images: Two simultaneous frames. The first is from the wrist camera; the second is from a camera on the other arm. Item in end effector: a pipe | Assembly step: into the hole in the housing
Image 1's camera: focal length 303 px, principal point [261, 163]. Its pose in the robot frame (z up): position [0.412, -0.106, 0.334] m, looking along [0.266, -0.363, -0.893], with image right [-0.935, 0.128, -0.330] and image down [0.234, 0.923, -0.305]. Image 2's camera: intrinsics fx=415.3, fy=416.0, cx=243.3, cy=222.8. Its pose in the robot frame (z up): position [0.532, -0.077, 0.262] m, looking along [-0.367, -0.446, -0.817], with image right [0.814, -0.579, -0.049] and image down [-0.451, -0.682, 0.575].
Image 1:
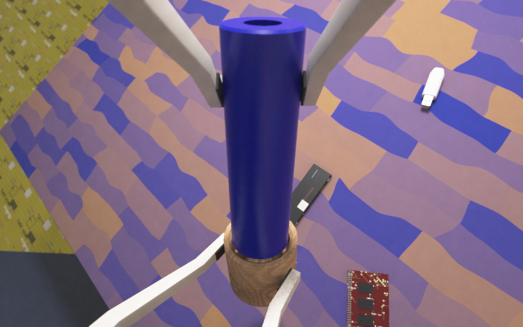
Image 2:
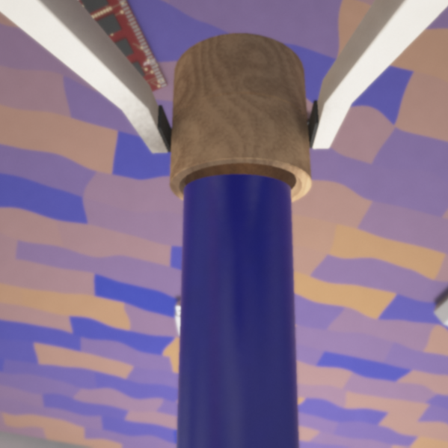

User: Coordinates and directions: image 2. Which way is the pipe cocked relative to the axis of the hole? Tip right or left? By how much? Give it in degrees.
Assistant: Right, 1 deg
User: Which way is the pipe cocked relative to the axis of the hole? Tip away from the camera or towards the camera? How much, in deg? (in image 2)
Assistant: Towards, 4 deg
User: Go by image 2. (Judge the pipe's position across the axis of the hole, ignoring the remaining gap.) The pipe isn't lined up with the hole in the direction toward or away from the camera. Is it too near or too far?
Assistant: Too near
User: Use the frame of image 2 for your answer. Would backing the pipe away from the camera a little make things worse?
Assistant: No
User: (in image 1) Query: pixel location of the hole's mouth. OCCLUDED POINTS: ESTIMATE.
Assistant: [260, 235]
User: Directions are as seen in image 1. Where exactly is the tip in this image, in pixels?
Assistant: [260, 236]
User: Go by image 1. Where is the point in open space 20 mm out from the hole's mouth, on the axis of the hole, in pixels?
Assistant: [259, 215]
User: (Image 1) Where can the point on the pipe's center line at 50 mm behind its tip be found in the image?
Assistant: [260, 177]
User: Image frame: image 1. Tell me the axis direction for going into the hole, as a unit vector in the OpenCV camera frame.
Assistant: [0.03, 0.81, 0.59]
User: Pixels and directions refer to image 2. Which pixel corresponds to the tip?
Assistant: [237, 192]
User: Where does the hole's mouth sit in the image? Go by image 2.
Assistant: [240, 189]
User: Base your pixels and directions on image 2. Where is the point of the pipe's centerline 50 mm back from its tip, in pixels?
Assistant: [237, 335]
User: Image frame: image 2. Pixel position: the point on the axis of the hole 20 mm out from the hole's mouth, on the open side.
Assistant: [241, 242]
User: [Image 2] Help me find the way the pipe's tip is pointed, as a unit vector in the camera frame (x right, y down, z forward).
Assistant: [-0.01, -0.97, 0.22]
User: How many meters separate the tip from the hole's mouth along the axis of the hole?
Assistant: 0.0020 m
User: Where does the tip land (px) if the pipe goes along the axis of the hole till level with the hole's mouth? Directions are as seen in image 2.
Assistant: [237, 187]
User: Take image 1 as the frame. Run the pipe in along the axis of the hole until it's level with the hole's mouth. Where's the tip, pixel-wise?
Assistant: [260, 238]
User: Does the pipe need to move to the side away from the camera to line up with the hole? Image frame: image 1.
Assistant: Yes
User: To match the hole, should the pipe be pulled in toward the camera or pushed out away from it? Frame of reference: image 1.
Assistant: Pushed out
